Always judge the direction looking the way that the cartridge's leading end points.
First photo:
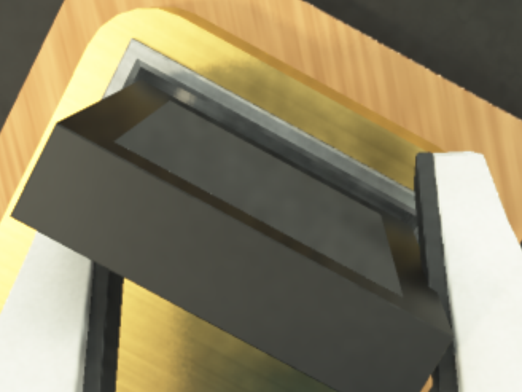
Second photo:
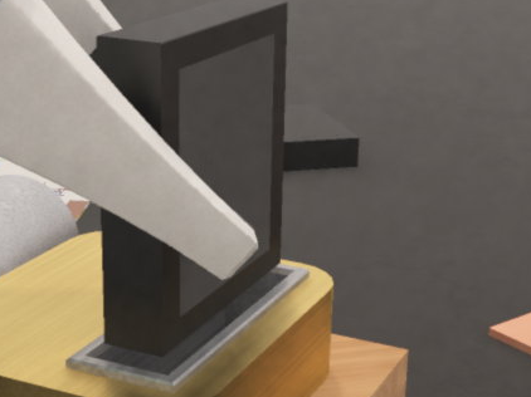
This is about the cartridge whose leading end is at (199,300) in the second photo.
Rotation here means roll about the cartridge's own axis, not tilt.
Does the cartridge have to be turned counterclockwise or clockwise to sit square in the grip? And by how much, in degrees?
counterclockwise, 32°
